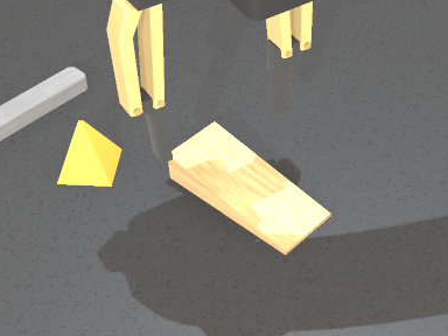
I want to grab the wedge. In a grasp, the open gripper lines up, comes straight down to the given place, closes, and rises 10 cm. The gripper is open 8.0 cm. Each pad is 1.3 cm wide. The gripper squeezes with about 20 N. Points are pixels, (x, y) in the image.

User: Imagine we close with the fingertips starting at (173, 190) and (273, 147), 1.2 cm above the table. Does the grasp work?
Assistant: Yes
